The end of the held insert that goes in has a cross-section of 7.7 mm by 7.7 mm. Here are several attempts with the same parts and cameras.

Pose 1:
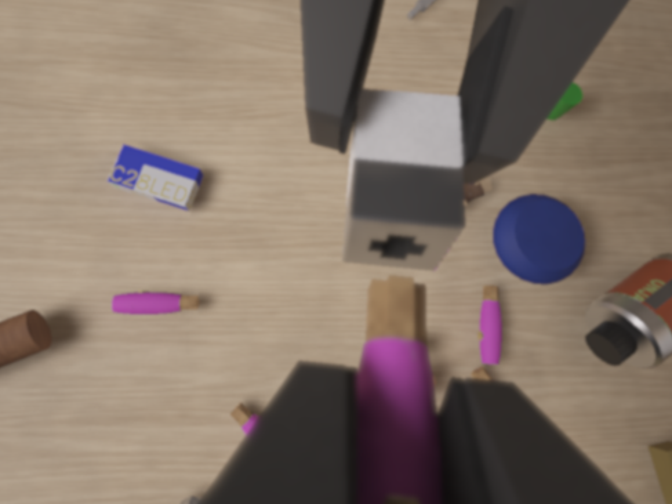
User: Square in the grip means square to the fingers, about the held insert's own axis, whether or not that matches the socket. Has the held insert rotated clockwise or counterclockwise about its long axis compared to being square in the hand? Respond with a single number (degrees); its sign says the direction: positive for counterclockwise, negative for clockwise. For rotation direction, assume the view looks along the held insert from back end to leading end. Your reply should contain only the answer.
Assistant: 0
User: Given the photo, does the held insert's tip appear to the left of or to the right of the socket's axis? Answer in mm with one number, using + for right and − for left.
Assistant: 0.0
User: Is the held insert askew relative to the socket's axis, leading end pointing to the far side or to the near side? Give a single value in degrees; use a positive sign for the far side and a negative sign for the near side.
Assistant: 0
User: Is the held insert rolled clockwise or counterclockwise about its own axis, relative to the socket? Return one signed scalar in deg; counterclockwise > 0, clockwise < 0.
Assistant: 0
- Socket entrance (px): [397, 247]
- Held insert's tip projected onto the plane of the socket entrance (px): [397, 247]
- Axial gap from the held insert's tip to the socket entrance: 6.0 mm

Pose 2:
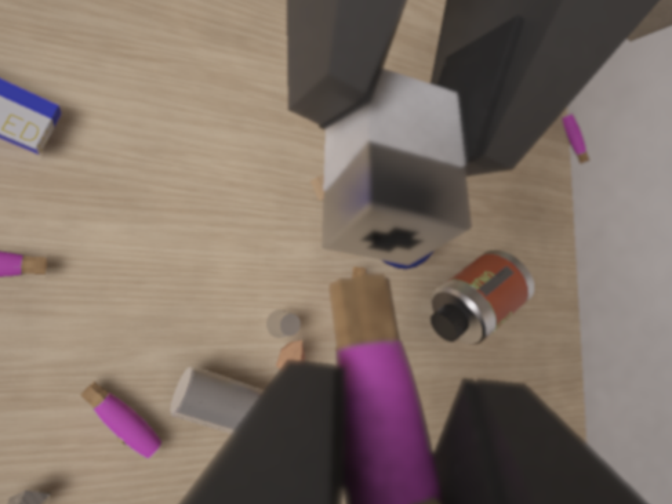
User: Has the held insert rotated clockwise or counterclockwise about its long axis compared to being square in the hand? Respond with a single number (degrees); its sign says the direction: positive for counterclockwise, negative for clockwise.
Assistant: -25
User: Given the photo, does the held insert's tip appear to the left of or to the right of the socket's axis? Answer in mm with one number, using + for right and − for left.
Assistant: -4.8
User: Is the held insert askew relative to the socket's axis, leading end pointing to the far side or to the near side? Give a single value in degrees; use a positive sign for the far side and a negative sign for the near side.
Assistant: -8
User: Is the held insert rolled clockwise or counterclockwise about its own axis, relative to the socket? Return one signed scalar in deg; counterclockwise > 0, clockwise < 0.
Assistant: -3
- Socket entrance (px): [392, 240]
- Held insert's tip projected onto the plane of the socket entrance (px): [358, 238]
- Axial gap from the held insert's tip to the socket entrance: 6.3 mm

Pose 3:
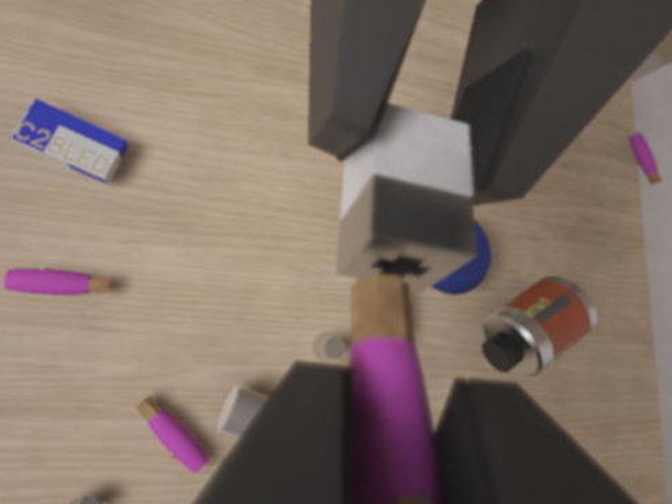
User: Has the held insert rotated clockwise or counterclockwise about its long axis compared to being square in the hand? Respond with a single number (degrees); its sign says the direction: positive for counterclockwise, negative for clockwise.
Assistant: -11
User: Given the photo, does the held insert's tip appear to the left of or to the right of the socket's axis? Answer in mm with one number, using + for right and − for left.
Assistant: -3.0
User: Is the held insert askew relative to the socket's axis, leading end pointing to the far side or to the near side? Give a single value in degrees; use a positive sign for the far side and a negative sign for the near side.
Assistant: -1
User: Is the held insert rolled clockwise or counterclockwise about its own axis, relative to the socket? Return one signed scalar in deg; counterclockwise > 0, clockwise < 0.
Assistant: 3
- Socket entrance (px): [400, 267]
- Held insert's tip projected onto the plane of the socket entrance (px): [380, 262]
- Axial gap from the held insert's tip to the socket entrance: 3.4 mm

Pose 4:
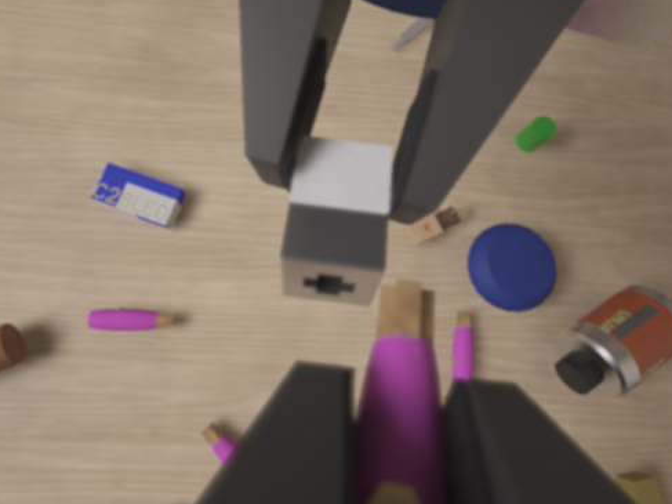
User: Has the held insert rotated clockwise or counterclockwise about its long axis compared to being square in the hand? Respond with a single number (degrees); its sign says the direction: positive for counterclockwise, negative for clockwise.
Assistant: 7
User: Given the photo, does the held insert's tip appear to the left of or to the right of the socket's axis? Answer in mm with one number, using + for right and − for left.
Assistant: 12.0
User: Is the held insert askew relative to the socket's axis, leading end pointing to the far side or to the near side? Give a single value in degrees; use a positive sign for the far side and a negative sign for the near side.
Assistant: 6
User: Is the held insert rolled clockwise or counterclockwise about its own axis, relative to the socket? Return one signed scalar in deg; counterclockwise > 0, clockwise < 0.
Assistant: 9
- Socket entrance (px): [328, 285]
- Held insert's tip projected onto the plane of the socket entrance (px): [407, 282]
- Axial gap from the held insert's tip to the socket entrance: 1.7 mm

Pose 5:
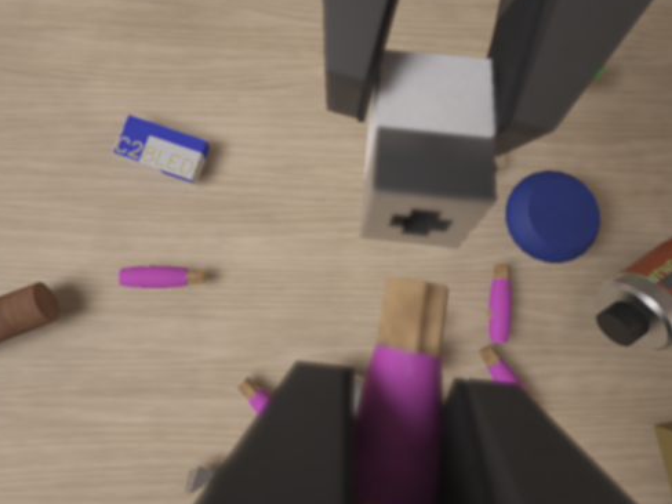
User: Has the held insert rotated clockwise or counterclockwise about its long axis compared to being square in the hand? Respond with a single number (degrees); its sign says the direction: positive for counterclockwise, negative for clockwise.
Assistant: 23
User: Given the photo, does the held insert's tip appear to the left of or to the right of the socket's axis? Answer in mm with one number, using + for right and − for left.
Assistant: -0.1
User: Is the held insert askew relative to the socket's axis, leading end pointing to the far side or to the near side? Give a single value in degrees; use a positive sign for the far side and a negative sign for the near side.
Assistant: -13
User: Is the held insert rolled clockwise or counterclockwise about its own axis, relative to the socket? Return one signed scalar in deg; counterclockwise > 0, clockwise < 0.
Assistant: 22
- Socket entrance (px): [420, 223]
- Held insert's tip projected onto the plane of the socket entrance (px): [419, 222]
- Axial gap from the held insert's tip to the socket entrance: 8.8 mm

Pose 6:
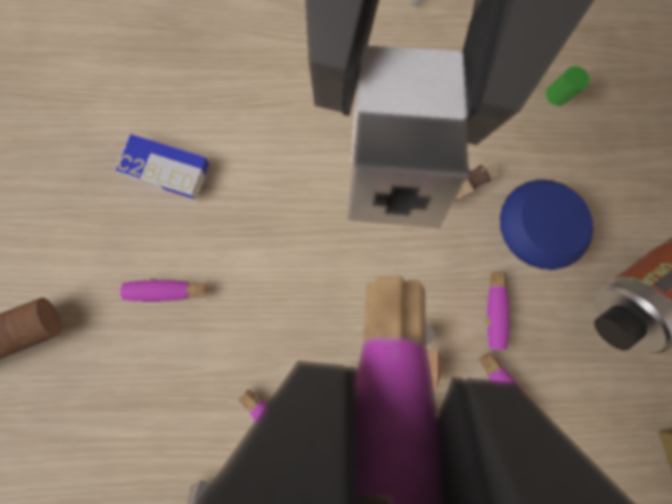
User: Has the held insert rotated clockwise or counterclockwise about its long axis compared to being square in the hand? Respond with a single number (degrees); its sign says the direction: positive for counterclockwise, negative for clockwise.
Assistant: 25
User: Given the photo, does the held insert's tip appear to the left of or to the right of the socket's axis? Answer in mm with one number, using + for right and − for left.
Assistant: -0.6
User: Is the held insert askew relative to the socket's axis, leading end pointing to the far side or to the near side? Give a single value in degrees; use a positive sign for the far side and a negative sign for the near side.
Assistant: -1
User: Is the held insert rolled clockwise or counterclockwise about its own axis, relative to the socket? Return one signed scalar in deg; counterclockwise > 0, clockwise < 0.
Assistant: 24
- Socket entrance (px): [401, 201]
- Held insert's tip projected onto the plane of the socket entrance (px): [397, 209]
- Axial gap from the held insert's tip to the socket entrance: 12.5 mm
